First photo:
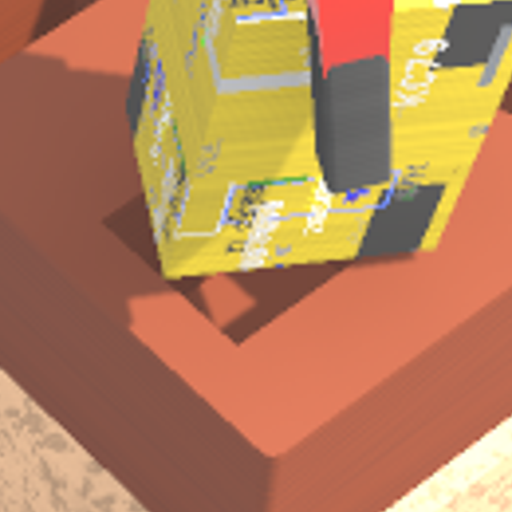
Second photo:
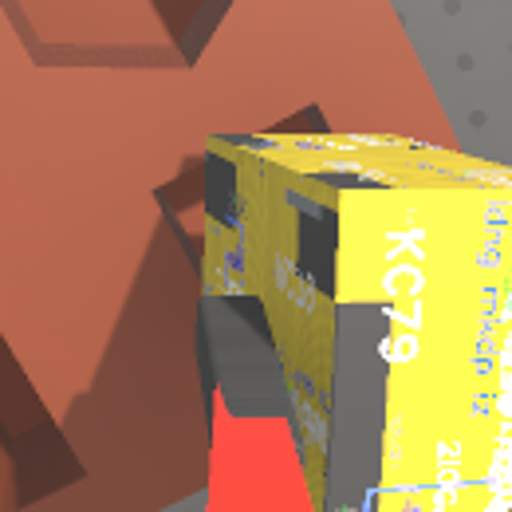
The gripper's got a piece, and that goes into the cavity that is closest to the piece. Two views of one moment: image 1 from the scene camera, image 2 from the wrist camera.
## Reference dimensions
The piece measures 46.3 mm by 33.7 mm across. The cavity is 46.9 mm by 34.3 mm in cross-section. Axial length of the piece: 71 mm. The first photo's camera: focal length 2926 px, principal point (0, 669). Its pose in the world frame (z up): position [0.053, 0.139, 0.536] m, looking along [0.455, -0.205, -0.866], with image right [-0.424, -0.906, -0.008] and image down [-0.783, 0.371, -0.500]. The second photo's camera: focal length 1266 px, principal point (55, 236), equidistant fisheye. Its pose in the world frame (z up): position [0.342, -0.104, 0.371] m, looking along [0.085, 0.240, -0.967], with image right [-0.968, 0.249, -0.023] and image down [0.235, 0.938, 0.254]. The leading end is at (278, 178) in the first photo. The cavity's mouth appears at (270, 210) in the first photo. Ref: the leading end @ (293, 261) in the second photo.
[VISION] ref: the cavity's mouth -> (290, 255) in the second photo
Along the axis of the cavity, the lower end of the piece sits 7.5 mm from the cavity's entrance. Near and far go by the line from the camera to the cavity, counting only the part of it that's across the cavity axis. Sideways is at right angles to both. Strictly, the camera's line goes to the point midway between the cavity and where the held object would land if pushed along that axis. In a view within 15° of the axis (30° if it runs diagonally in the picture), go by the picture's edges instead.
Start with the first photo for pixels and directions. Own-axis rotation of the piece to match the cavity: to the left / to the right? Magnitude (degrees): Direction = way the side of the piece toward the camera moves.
right, 30°
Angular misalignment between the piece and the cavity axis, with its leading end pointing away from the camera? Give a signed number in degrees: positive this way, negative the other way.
6
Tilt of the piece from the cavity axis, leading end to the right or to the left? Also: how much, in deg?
left, 7°
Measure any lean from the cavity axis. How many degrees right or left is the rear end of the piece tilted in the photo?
7° right.
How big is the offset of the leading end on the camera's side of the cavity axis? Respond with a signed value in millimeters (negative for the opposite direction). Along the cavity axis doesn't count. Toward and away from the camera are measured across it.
-1.0
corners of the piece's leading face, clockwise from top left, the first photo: (124, 106), (388, 80), (434, 250), (164, 279)
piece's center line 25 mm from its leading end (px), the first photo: (307, 92)
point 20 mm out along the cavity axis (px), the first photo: (279, 133)
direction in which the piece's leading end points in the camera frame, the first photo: [-0.09, 0.39, 0.92]
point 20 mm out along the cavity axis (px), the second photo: (309, 286)
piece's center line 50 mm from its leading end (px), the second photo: (396, 328)
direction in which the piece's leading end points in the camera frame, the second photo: [-0.12, -0.17, 0.98]
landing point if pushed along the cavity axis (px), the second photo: (287, 250)
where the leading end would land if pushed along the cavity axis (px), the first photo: (275, 206)
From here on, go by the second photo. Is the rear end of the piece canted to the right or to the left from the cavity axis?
right
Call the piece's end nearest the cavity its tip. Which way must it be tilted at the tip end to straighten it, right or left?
right
